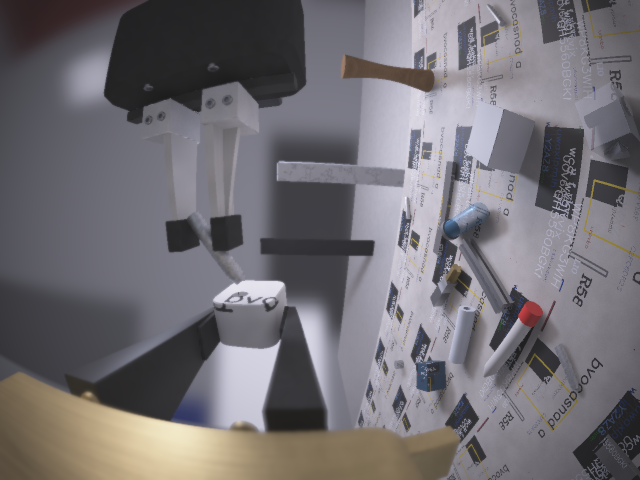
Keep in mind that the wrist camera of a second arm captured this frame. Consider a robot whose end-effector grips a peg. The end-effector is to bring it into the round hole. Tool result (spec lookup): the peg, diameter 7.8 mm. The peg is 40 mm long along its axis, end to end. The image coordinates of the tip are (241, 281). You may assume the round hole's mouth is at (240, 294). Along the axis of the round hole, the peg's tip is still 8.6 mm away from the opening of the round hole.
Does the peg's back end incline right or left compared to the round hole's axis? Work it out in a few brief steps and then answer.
Tip at (241, 281)
30 mm back along its center line: (204, 232)
If it were straight, that would be at (235, 218)
The difference has a component of 32.9 px left
At about 2.08 px/mm, that's 32.9 / 2.08 = 15.8 mm
Its back end leans asin(15.8 / 30) = 32° that way, so its tip points right
Answer: Left

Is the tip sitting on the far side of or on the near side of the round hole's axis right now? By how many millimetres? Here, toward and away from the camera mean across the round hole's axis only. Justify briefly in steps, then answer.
Tip at (241, 281), round hole at (240, 294)
Gap along the axis ≈ 8.6 mm
Pushed straight in, it lands at (243, 298)
Its miss has a component of 4.4 px to the near side
Scale that way ≈ 0.67 px/mm
Offset = 4.4 / 0.67 = 6.6 mm
Answer: 6.6 mm to the near side

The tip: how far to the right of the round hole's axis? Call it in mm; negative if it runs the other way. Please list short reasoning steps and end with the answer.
Tip at (241, 281), round hole at (240, 294)
Gap along the axis ≈ 8.6 mm
Pushed straight in, it lands at (243, 298)
Its miss has a component of 2.5 px right
Scale that way ≈ 1.98 px/mm
Offset = 2.5 / 1.98 = 1.3 mm
Answer: 1.3

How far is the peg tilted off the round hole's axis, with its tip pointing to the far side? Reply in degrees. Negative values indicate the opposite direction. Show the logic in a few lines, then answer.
If it were straight, the peg would be seen about 74° from end-on
It's seen about 89° from end-on
Its back end leans 89 - 74 = 15° to the far side, so its tip points to the near side
Answer: -15

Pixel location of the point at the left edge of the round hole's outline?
(232, 295)

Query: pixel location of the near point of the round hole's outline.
(240, 297)
